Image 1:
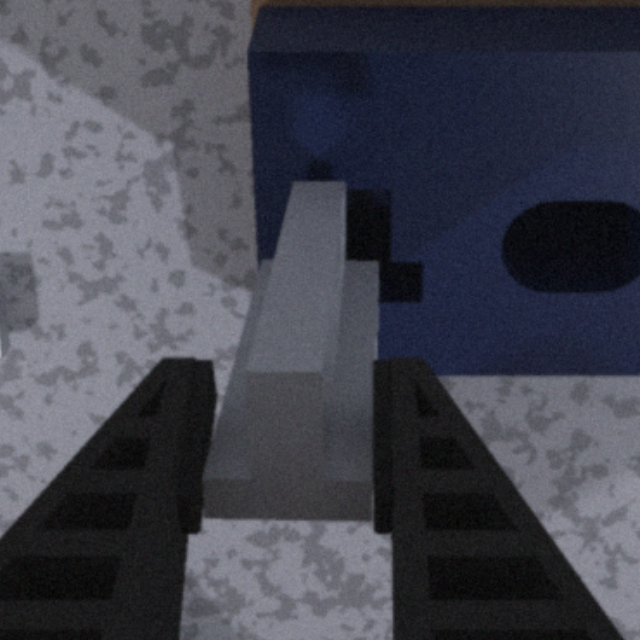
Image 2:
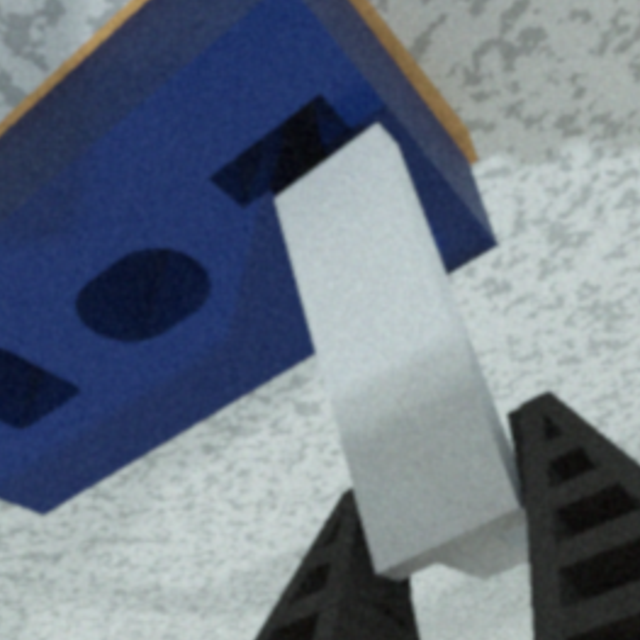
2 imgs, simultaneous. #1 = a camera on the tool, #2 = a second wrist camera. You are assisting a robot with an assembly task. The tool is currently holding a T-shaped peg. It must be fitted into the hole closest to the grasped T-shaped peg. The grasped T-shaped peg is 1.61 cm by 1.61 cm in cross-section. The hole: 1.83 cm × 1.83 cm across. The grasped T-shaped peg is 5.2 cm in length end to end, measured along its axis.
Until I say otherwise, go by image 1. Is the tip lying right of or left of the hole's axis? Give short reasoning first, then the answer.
Tip at [320, 237], hole at [358, 247]
Gap along the axis ≈ 3.7 mm
Pushed straight in, it lands at [320, 224]
Its miss has a component of 38.8 px left
Scale that way ≈ 7.14 px/mm
Offset = 38.8 / 7.14 = 5.4 mm
Answer: left

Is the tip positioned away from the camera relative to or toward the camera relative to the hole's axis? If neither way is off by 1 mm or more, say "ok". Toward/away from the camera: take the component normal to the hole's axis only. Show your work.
Image 1: tip at [320, 237], hole at [358, 247]
Image 2: tip at [359, 195], hole at [307, 182]
Let g be the gap along the axis, d the offset away from image 1's camera, and s the offset to the right in image 1
s ≈ -5.4 mm
In image 1 it looks -1.4 mm out along the axis: 0.49 g + 0.87 d + 0.03 s = -1.4
In image 2 it looks 2.9 mm out along the axis: 0.64 g - 0.69 d + 0.35 s = 2.9
Solving: g = 3.7 mm, d = -3.5 mm
Answer: toward

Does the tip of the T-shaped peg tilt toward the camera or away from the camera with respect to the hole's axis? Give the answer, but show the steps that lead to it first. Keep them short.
If it were straight, the T-shaped peg would be seen about 29° from end-on
It's seen about 23° from end-on
Its back end leans 29 - 23 = 6° toward the camera, so its tip points away from the camera
Answer: away

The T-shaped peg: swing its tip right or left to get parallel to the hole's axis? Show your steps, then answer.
Tip at [320, 237]
50 mm back along its center line: [287, 438]
If it were straight, that would be at [302, 486]
The difference has a component of 15.3 px left
At about 10.49 px/mm, that's 15.3 / 10.49 = 1.5 mm
Its back end leans asin(1.5 / 50) = 2° that way, so its tip points right
Answer: left
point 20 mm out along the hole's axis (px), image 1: [358, 326]
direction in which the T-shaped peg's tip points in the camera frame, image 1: [0.02, -0.35, 0.93]
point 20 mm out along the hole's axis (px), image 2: [328, 292]
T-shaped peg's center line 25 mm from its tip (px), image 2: [411, 348]
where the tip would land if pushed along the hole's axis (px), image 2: [355, 177]
